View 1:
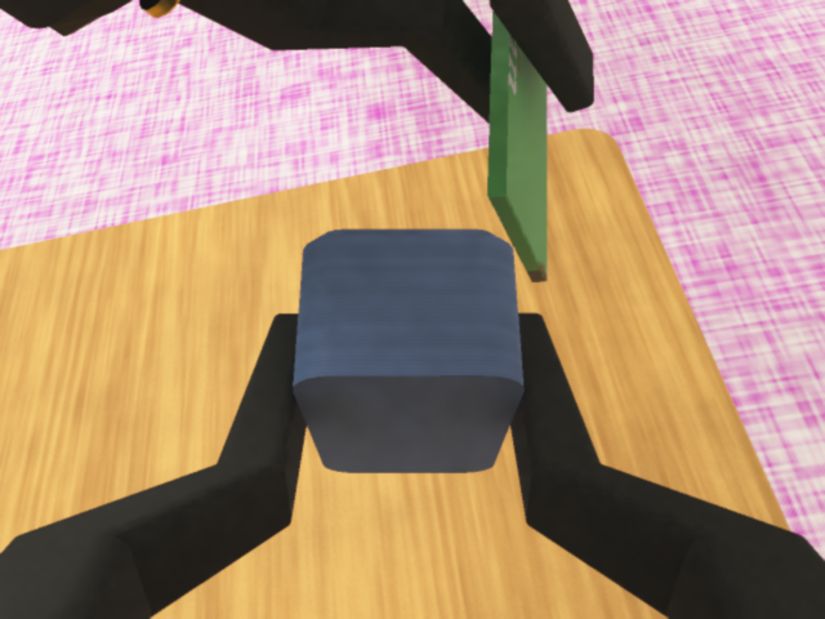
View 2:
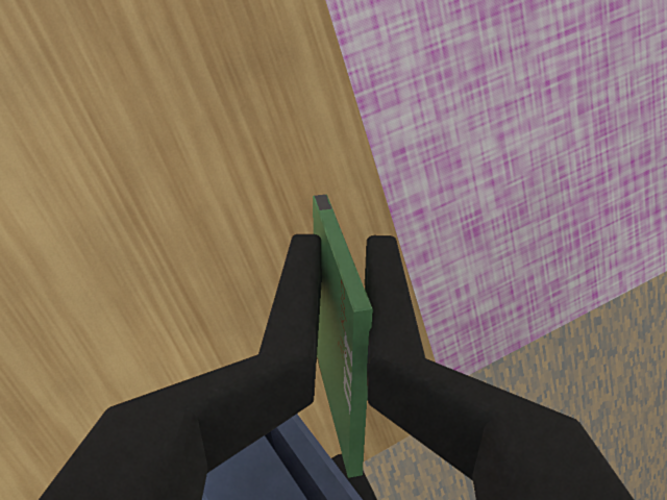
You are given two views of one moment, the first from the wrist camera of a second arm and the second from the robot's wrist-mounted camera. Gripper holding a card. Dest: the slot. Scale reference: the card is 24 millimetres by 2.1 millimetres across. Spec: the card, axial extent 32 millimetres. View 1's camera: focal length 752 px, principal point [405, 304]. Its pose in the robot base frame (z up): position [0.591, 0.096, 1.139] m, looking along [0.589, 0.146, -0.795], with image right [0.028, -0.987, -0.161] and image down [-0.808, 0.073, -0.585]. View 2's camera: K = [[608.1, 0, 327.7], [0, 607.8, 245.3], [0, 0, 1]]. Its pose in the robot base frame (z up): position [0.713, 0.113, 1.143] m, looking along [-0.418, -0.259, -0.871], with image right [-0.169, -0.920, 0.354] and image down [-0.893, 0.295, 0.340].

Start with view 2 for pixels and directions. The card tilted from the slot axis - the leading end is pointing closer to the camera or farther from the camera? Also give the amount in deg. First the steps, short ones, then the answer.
If it were straight, the card would be seen about 41° from end-on
It's seen about 38° from end-on
Its tail end leans 41 - 38 = 3° closer to the camera, so its leading end points farther from the camera
Answer: 3° farther
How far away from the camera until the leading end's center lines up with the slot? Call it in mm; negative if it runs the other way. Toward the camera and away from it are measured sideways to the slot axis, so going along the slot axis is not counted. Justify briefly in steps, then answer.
View 2: leading end at [336, 409], slot at [293, 464]
View 1: leading end at [520, 244], slot at [448, 296]
Let g be the gap along the axis, d the offset away from view 2's camera, and s the offset to the right in view 2
s ≈ 8.2 mm
In view 2 it looks 6.3 mm out along the axis: 0.6 g + 0.8 d - 0.05 s = 6.3
In view 1 it looks 6.0 mm out along the axis: 0.89 g - 0.43 d + 0.14 s = 6.0
Solving: g = 7.0 mm, d = 3.2 mm
Answer: -3.2
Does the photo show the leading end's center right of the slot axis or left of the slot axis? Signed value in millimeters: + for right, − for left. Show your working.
Leading end at [336, 409], slot at [293, 464]
Gap along the axis ≈ 6.9 mm
Pushed straight in, it lands at [340, 437]
Its miss has a component of 51.6 px right
Scale that way ≈ 6.3 px/mm
Offset = 51.6 / 6.3 = 8.2 mm
Answer: 8.2
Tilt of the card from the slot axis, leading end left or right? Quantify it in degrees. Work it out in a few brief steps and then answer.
Leading end at [336, 409]
30 mm back along its center line: [338, 257]
If it were straight, that would be at [313, 252]
The difference has a component of 22.7 px right
At about 7.86 px/mm, that's 22.7 / 7.86 = 2.9 mm
Its tail end leans asin(2.9 / 30) = 6° that way, so its leading end points left
Answer: 6° left
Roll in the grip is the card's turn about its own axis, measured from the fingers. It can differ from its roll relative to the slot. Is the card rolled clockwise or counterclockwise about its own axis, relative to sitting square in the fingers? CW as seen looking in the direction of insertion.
counterclockwise
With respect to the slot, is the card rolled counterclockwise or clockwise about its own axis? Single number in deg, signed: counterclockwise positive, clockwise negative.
-20
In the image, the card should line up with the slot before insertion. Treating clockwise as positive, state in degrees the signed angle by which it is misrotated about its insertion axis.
+20°
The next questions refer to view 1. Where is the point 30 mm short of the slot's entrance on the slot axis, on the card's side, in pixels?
[442, 95]
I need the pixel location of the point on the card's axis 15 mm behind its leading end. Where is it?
[521, 137]
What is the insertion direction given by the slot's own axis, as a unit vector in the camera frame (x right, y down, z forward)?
[0.00, 0.90, -0.44]
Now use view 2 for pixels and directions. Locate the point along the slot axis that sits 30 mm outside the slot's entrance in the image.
[261, 321]
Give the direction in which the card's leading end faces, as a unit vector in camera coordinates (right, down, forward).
[0.00, 0.80, 0.60]
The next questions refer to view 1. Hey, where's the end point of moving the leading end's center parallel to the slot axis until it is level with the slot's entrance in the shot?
[524, 295]
